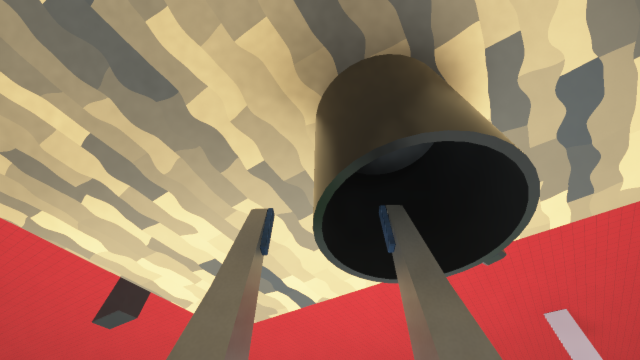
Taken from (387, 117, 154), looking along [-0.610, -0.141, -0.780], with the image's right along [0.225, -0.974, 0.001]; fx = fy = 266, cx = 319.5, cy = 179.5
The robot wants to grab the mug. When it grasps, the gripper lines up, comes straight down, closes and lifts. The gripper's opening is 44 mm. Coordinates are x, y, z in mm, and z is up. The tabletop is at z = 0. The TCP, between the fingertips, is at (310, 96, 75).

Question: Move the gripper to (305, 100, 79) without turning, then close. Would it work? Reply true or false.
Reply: true

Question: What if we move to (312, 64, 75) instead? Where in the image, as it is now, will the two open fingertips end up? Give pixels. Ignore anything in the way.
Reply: (349, 219) and (451, 216)

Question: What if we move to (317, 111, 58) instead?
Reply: (247, 168) and (345, 166)

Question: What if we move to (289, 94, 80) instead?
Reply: (271, 253) and (368, 251)

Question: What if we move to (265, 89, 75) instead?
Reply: (276, 272) and (359, 270)

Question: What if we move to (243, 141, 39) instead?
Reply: (200, 231) and (266, 230)

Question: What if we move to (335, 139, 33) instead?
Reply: (199, 95) and (294, 92)

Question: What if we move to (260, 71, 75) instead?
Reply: (308, 281) and (389, 279)

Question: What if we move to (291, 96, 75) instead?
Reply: (269, 239) and (364, 237)
